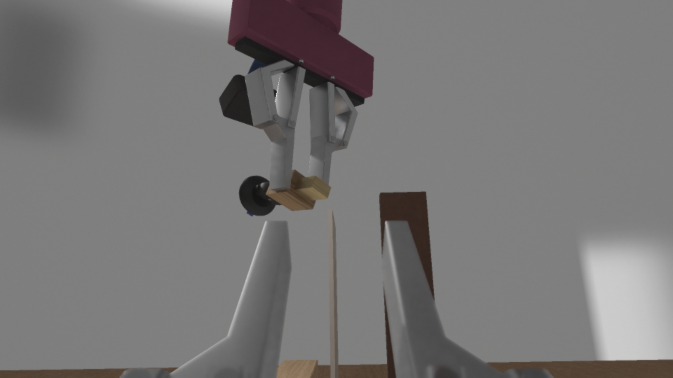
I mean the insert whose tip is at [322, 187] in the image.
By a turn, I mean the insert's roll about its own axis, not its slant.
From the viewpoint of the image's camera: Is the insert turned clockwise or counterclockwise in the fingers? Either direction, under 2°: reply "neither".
clockwise
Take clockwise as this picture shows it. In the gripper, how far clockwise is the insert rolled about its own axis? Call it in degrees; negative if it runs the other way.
+19.2
